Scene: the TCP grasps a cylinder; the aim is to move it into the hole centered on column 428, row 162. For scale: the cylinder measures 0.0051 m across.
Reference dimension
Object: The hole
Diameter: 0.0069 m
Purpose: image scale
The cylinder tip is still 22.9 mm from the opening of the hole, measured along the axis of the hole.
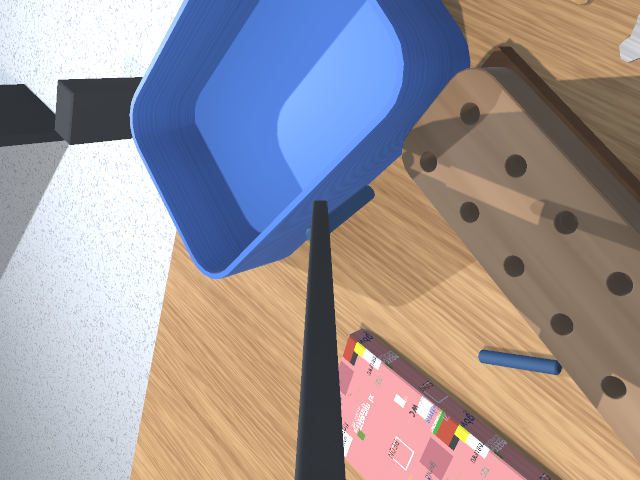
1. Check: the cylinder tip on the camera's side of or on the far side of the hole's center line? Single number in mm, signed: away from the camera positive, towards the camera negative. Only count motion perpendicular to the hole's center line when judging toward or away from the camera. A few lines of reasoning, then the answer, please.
Tip at (369, 191), hole at (428, 162)
Gap along the axis ≈ 22.9 mm
Pushed straight in, it lands at (411, 181)
Its miss has a component of 20.3 px away from the camera
Scale that way ≈ 2.42 px/mm
Offset = 20.3 / 2.42 = 8.4 mm
Answer: 8.4

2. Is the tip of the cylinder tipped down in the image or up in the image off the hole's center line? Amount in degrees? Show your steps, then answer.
Tip at (369, 191)
20 mm back along its center line: (332, 220)
If it were straight, that would be at (326, 201)
The difference has a component of 19.3 px down in the image
At about 3.35 px/mm, that's 19.3 / 3.35 = 5.8 mm
Its rear end leans asin(5.8 / 20) = 17° that way, so its tip points up in the image
Answer: 17° up

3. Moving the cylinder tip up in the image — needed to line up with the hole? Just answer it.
yes
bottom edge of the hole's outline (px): (430, 172)
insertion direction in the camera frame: [0.69, -0.20, 0.69]
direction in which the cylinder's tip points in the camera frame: [0.59, -0.47, 0.65]
